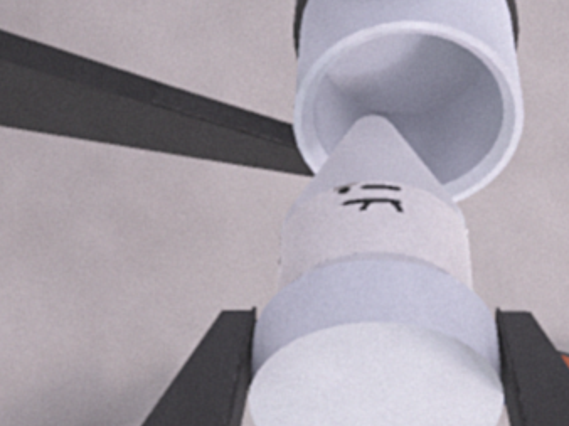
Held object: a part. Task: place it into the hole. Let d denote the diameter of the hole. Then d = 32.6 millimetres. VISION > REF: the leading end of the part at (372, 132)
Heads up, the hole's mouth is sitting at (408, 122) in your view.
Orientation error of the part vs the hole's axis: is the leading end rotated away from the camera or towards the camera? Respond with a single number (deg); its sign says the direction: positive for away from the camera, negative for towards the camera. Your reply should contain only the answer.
-3

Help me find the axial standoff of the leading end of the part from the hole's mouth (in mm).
2

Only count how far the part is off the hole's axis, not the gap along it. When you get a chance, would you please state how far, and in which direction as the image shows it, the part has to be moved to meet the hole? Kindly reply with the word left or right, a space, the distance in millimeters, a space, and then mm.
right 6 mm

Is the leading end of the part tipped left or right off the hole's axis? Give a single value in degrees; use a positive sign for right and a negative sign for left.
-1

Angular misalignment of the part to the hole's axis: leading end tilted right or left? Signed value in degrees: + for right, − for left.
-1

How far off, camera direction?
1 mm too far from the camera.

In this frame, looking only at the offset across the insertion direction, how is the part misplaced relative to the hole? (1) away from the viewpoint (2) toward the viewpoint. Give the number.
1

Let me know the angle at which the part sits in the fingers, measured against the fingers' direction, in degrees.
23

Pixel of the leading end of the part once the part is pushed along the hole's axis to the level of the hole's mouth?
(372, 126)
